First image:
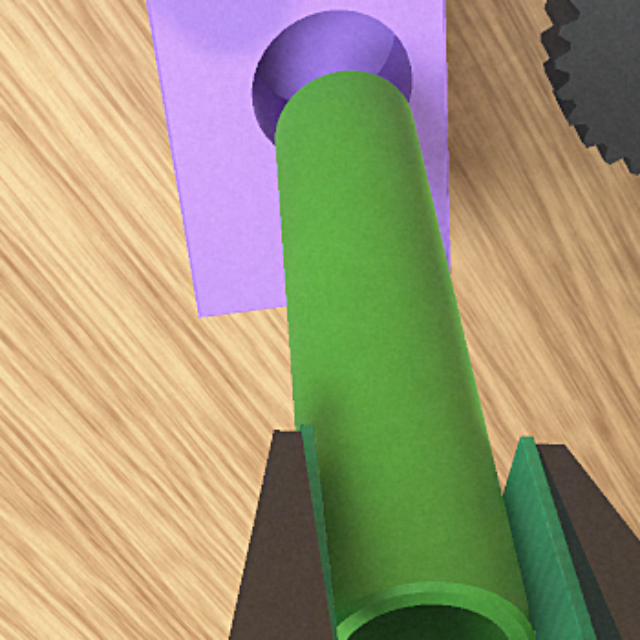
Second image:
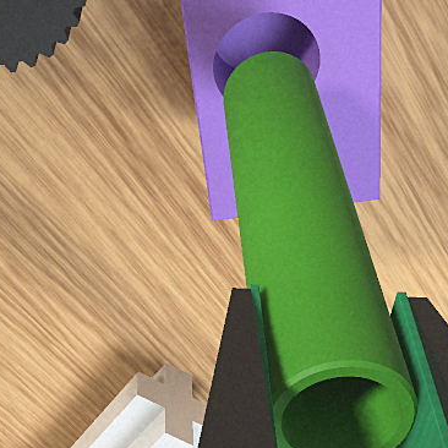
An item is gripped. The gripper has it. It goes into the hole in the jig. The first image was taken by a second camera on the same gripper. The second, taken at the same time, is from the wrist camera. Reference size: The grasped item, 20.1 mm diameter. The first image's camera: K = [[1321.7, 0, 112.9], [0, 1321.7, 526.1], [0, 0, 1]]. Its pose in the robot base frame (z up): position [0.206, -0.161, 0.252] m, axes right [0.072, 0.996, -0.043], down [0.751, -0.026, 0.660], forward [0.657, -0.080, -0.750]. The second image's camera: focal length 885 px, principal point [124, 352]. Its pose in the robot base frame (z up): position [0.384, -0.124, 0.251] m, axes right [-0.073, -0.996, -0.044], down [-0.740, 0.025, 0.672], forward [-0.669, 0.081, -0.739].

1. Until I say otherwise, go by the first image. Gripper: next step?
It's lined up and straight, so push it straight in.

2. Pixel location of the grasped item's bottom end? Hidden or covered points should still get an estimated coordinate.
[344, 136]

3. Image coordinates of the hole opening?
[331, 90]

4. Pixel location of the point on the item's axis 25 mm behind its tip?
[357, 225]

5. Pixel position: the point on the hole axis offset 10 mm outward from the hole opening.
[336, 117]

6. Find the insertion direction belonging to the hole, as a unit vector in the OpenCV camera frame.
[0.04, -0.66, 0.75]

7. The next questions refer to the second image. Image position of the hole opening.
[266, 65]

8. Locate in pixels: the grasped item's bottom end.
[269, 96]

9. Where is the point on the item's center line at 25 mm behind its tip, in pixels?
[281, 149]

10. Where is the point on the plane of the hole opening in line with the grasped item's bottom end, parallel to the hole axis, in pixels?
[263, 64]

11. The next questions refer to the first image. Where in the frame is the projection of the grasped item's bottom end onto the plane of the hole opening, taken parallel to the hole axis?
[335, 90]

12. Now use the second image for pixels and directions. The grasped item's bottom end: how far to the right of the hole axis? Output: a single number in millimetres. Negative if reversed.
-0.5

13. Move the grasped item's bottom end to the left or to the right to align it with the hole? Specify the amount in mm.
right, 0.5 mm
